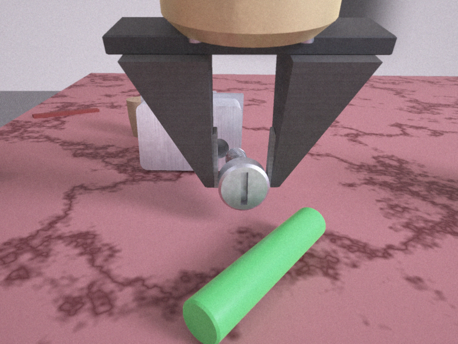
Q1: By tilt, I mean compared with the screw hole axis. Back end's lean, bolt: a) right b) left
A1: a

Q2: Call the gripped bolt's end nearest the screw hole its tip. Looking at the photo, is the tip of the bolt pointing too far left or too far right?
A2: It's pointing too far left.

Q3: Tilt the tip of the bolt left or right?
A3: Right

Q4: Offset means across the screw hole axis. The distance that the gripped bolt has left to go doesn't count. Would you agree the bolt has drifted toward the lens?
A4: Yes

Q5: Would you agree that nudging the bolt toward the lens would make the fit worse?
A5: Yes

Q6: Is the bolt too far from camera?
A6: No

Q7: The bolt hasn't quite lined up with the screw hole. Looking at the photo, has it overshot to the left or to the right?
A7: It has overshot to the right.

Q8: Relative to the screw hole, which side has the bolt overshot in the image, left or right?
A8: Right

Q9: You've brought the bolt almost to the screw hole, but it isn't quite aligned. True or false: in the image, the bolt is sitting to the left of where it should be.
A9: False
